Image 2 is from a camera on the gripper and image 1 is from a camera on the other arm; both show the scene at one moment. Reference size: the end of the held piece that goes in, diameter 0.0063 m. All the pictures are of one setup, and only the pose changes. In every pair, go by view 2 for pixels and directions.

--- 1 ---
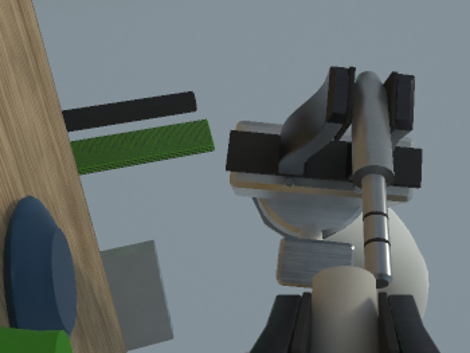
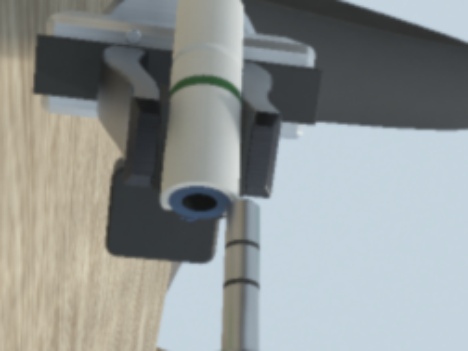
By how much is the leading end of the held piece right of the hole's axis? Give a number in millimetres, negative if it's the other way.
8.1
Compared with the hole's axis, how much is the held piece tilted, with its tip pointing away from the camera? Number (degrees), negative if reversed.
0.0
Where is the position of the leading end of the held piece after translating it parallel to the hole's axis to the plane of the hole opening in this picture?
(243,203)

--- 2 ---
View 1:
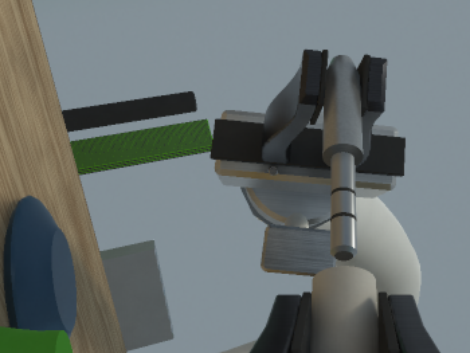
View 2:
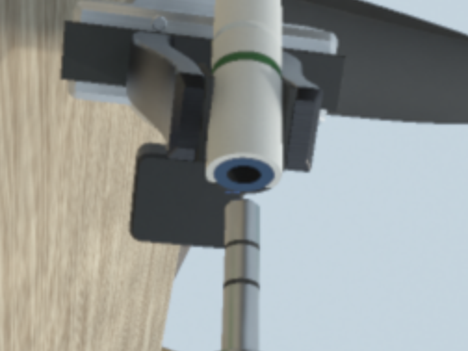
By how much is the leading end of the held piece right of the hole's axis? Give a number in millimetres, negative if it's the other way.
0.0
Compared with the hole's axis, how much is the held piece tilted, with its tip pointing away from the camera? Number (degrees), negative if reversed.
0.0
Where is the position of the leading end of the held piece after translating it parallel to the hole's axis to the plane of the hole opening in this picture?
(243,174)

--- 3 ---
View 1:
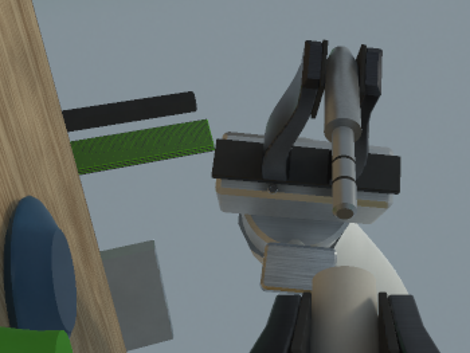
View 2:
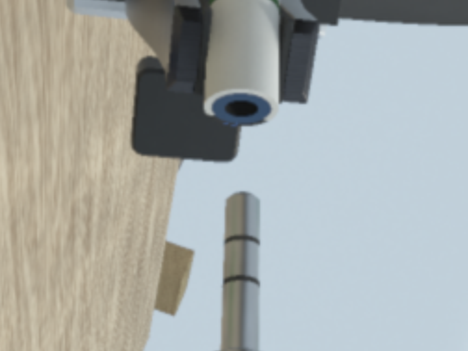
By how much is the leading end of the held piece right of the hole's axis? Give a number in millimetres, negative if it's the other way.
0.7
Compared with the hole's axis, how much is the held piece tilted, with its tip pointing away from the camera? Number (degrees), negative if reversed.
4.4
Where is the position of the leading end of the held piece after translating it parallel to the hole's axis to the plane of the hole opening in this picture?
(245,103)
